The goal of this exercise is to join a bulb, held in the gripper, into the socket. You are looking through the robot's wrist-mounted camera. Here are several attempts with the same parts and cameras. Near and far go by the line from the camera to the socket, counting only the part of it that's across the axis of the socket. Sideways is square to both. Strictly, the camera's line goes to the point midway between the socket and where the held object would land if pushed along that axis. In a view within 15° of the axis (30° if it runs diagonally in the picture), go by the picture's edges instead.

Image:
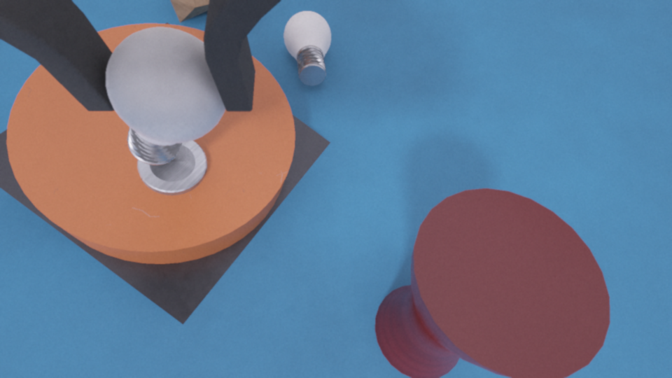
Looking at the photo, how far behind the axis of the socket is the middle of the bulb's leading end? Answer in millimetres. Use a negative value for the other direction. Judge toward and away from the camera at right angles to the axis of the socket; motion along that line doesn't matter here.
-1.8
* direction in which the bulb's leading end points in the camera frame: [-0.52, 0.34, 0.78]

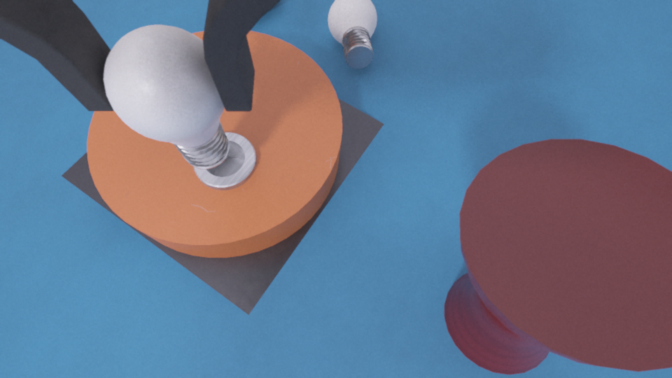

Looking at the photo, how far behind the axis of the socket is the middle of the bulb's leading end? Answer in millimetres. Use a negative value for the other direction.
-4.8
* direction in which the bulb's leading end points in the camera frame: [-0.03, 0.39, 0.92]
